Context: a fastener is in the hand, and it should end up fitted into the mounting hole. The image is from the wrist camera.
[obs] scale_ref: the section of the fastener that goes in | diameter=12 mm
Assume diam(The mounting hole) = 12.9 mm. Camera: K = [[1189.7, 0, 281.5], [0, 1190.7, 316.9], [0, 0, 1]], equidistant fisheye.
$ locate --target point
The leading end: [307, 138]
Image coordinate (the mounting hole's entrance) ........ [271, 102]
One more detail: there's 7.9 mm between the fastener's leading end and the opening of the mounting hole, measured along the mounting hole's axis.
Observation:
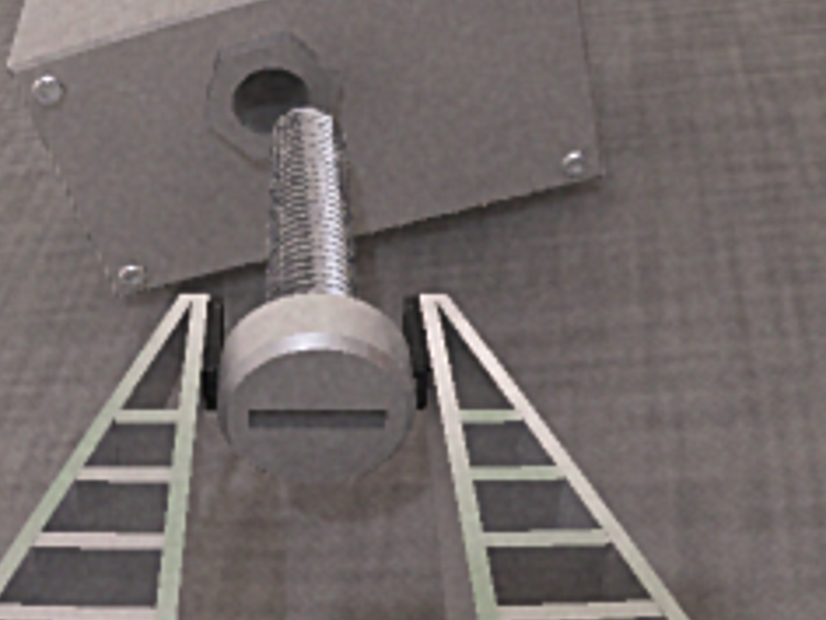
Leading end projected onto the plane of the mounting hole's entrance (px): [304, 112]

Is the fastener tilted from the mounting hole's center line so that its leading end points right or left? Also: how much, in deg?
Right, 2.8°

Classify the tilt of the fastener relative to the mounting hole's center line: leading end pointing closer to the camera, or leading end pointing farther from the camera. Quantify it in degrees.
Farther, 4.7°

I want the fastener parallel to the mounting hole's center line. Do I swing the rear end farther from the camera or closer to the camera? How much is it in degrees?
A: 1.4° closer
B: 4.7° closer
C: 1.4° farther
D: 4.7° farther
D
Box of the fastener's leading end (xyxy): [271, 106, 343, 170]
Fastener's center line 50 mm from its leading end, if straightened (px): [336, 355]
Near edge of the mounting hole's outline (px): [267, 68]

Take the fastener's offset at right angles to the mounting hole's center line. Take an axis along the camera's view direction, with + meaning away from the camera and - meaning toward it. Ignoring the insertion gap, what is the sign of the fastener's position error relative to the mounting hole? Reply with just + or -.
+

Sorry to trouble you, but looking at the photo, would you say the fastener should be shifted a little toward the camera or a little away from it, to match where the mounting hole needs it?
toward

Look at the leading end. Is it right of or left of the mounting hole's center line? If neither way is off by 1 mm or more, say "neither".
Right

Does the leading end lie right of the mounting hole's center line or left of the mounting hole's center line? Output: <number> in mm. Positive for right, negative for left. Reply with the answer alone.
+5
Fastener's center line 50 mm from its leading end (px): [314, 332]
